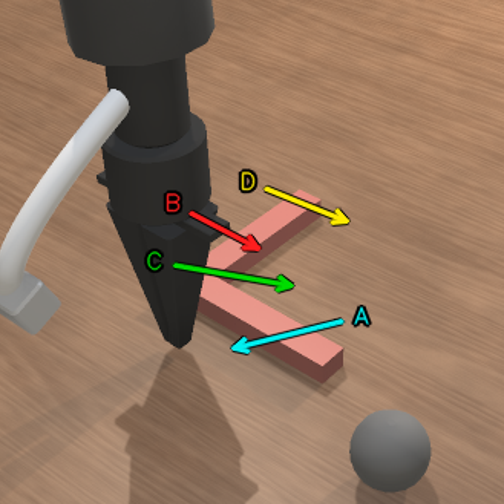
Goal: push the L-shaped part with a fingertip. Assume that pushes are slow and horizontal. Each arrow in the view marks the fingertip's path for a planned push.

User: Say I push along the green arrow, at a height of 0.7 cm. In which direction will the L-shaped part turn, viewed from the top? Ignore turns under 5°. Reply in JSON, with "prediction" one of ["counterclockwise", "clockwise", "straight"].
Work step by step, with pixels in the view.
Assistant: The push goes from (175, 265) to (291, 285).
In the view, it goes mostly right.
The center of mass is at (257, 281).
The push's line passes through the center of mass.
Pushing right, through the center of mass, slides it with almost no turn.
Answer: {"prediction": "straight"}
